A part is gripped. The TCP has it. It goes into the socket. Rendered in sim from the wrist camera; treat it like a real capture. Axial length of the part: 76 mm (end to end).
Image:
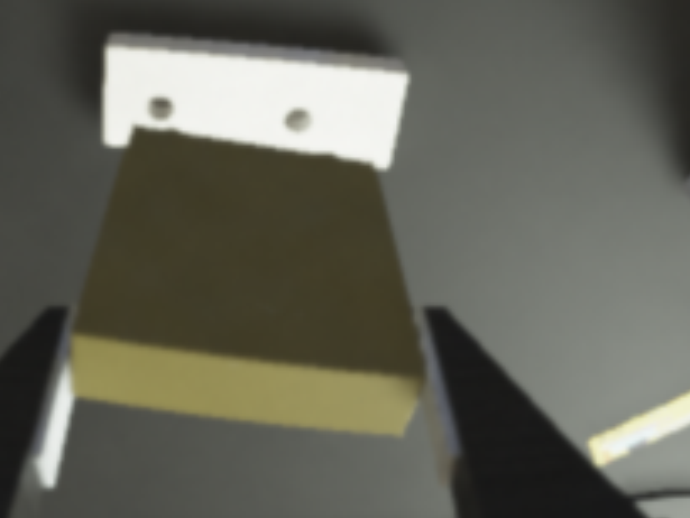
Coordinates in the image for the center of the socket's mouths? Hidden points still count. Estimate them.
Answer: (229, 114)
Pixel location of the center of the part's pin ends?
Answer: (249, 150)
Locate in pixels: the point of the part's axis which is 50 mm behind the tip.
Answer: (247, 285)
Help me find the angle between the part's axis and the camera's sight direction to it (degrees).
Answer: 29°
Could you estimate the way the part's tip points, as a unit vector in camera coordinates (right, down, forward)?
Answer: [0.01, -0.49, 0.87]
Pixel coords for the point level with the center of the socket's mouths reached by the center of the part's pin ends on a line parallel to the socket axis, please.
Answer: (249, 102)
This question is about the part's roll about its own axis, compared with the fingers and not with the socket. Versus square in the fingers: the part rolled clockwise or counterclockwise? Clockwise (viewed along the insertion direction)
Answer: clockwise
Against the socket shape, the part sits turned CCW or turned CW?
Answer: CW
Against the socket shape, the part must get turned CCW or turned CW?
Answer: CCW
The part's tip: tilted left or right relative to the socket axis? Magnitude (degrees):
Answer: right, 1°
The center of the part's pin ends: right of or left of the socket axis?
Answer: right
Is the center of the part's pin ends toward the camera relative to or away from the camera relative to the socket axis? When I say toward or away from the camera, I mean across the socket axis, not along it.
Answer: toward
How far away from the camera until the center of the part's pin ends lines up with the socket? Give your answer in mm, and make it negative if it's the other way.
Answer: 4
